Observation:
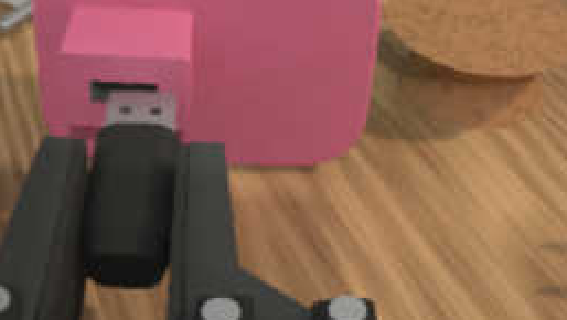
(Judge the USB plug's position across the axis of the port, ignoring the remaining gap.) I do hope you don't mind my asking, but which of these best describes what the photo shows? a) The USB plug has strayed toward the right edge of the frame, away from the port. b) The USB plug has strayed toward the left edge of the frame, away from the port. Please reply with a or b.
a
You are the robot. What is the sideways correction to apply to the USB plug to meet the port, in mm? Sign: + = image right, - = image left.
-4 mm
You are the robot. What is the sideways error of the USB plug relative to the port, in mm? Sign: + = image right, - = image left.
+4 mm
